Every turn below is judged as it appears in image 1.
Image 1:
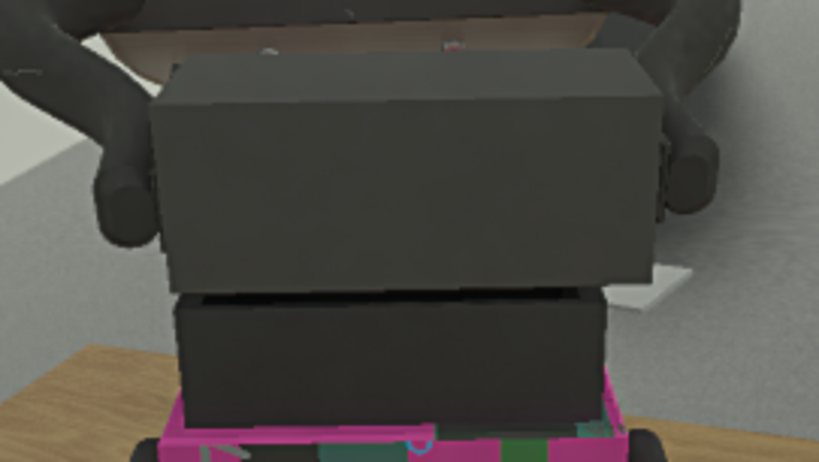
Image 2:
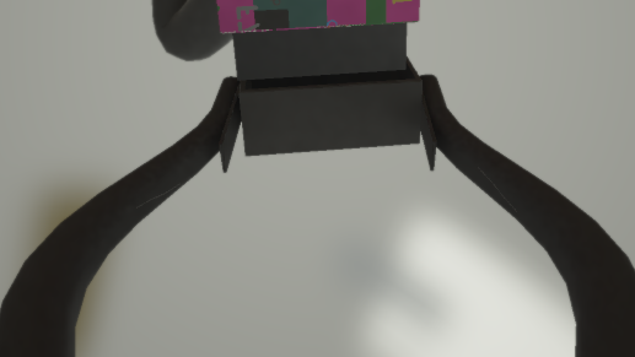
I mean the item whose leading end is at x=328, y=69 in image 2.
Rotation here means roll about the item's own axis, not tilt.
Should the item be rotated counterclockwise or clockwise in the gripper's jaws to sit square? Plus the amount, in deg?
counterclockwise, 6°
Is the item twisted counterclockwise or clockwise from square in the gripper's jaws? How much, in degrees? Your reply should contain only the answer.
clockwise, 6°
